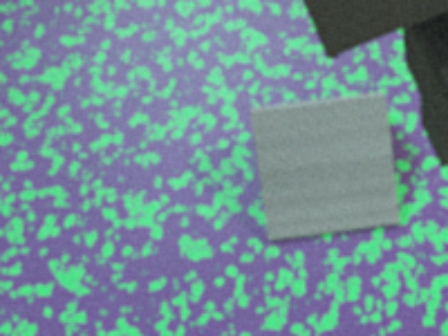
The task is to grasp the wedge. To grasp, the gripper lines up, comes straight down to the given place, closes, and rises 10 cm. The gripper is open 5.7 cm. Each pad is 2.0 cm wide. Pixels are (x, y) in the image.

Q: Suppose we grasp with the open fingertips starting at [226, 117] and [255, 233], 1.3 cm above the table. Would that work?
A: No
